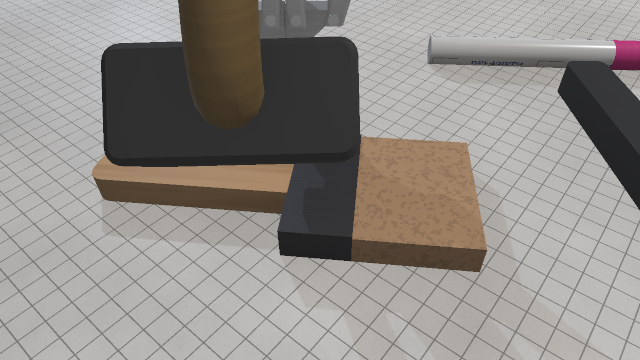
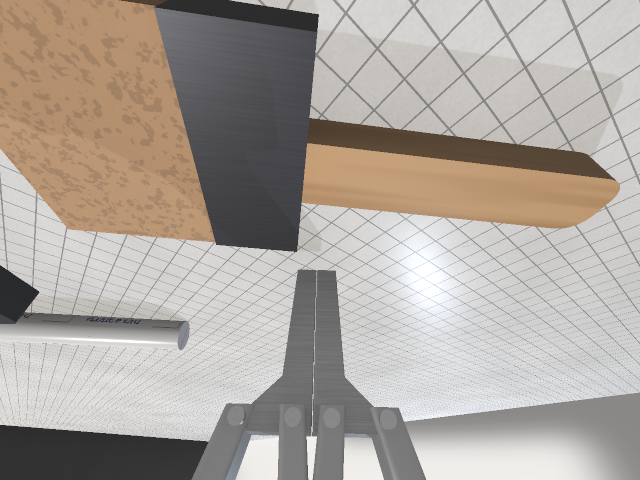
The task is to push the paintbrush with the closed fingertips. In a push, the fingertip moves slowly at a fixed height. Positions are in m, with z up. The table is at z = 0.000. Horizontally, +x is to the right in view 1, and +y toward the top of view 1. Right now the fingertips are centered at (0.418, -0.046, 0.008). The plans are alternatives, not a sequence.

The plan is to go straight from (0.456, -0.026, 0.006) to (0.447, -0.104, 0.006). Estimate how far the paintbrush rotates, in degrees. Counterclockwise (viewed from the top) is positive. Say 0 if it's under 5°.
-19

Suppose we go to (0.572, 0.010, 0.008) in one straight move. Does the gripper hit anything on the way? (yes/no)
yes

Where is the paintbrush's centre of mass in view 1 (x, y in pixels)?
(318, 189)

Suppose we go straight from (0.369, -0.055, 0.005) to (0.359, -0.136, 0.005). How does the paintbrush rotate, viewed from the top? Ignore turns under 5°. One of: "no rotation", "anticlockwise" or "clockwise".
anticlockwise

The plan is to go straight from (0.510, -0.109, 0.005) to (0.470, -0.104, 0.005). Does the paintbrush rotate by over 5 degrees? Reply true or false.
false

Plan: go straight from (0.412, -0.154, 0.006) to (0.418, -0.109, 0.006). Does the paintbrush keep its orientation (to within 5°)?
No

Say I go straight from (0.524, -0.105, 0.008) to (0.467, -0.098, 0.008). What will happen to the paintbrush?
It slides along with almost no turn.
